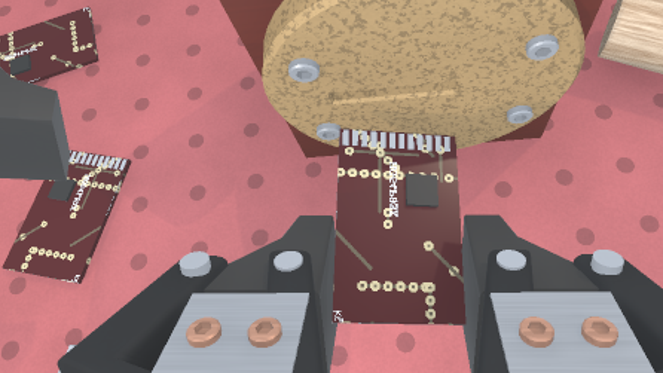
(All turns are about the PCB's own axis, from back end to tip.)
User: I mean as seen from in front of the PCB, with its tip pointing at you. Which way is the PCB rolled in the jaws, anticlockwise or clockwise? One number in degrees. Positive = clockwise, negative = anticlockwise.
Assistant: -10.0
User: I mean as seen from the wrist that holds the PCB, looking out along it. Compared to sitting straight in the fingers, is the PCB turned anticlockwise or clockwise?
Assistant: Clockwise
